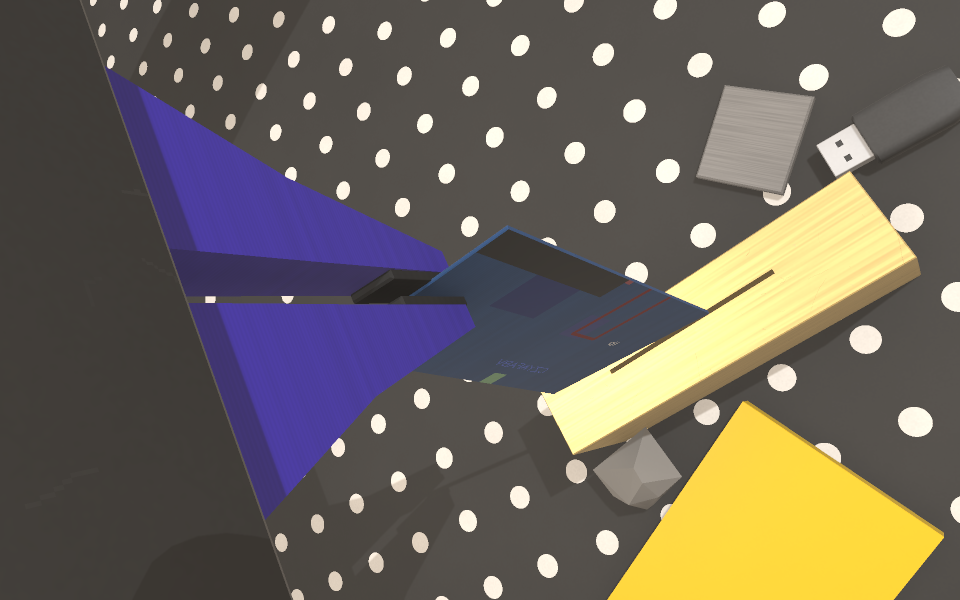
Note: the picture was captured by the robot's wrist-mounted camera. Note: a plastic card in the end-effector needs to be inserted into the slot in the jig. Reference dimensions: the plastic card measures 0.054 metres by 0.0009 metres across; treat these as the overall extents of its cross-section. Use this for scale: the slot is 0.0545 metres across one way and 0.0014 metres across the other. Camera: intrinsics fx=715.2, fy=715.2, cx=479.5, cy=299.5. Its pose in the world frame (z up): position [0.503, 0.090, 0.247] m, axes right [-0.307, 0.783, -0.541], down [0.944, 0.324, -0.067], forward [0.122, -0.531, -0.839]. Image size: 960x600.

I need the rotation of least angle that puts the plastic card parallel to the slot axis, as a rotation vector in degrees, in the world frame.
[-11, 4, 0]
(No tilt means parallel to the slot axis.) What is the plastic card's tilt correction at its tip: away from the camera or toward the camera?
The tip needs 9° away from the camera.
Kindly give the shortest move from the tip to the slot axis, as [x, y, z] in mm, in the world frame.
[-13.9, 11.5, 0.0]
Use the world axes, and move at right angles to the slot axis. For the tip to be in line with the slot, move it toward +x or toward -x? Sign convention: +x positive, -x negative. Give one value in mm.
-13.9
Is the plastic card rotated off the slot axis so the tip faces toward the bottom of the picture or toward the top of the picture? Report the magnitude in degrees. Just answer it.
7° down
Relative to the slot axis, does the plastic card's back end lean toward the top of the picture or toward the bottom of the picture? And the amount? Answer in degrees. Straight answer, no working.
7° up
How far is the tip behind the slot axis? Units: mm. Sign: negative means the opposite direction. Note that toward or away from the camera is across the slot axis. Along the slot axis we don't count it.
15.1
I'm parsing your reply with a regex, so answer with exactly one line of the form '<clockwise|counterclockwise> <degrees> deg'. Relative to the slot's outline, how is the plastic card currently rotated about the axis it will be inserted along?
clockwise 6 deg
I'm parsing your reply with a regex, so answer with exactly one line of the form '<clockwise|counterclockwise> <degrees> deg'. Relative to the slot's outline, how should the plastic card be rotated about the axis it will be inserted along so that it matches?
counterclockwise 6 deg
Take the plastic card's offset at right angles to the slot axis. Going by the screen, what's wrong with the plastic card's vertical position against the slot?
It's low
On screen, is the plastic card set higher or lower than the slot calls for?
lower
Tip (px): (626, 355)
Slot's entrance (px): (687, 324)
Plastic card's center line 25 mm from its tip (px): (577, 342)
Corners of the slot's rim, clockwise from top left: (611, 368), (768, 270), (771, 275), (614, 372)
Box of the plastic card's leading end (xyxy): [556, 313, 704, 392]
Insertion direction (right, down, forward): [0.54, 0.07, 0.84]
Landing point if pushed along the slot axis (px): (635, 355)
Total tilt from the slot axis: 11°
